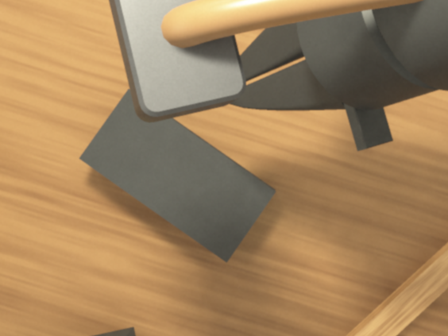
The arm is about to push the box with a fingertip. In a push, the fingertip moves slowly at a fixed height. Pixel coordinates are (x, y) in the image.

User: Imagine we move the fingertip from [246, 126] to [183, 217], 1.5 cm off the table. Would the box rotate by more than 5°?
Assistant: Yes

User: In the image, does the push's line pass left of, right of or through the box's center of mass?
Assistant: Right of it

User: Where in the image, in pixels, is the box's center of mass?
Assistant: [180, 174]

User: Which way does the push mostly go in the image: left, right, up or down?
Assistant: down
